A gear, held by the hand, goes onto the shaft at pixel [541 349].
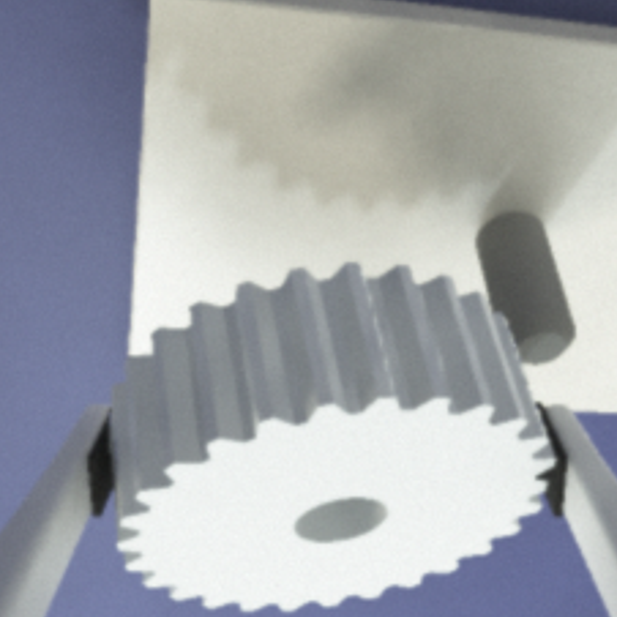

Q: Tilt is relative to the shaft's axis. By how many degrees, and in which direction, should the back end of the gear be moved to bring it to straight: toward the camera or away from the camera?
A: 5°, toward the camera
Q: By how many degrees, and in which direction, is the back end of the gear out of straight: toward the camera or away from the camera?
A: 5°, away from the camera
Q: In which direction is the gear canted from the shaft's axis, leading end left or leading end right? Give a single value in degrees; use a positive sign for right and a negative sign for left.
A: -4
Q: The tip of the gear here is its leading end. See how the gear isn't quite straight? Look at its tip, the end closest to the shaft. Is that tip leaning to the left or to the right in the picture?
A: Left
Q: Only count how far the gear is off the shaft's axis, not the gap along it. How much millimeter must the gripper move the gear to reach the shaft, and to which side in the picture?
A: 34 mm to the right
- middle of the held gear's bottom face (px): (315, 396)
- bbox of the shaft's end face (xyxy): [515, 332, 566, 365]
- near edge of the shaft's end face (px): (540, 333)
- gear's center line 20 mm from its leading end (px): (341, 520)
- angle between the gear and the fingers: 36°
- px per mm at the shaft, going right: 6.8
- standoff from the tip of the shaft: 5 mm
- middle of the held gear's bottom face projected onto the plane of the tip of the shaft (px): (312, 368)
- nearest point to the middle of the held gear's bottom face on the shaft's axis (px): (548, 377)
